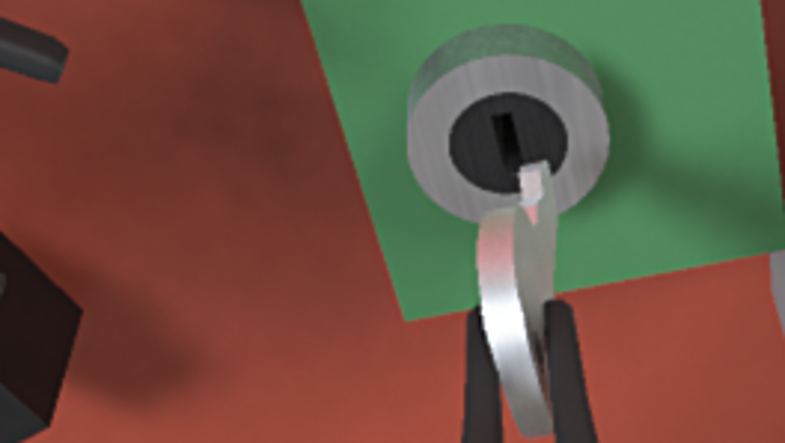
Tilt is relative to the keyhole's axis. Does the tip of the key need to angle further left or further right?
Further left
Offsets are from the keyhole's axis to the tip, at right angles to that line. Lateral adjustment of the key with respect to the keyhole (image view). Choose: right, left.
Left
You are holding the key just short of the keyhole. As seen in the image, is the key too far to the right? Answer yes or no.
Yes
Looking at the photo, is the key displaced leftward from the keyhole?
No
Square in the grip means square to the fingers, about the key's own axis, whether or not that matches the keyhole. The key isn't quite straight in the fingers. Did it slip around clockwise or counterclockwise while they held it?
It slipped around counterclockwise, 11 degrees.
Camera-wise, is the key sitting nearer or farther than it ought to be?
nearer
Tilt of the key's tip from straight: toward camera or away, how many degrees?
Away, 9°
